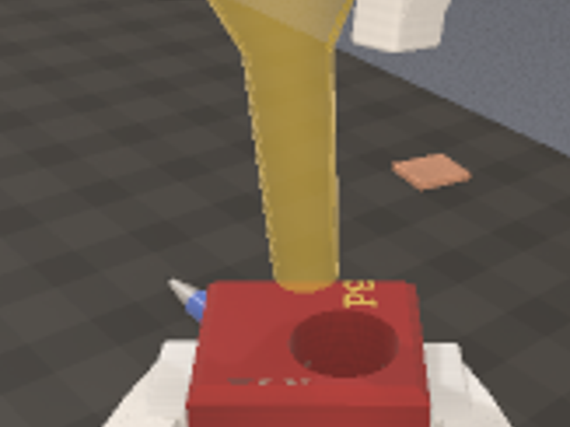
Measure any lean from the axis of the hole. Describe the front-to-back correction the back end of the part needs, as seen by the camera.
Leaning toward the camera
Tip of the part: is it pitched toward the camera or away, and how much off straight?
Toward, 2°
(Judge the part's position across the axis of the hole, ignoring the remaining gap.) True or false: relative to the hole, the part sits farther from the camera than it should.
True
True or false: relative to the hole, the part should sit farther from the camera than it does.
False
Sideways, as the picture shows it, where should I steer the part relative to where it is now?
Further right
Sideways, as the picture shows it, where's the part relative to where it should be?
Too far left
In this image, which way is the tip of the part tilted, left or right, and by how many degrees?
Right, 3 degrees
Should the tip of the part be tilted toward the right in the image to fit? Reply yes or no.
no
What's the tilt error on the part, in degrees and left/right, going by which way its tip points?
3° right
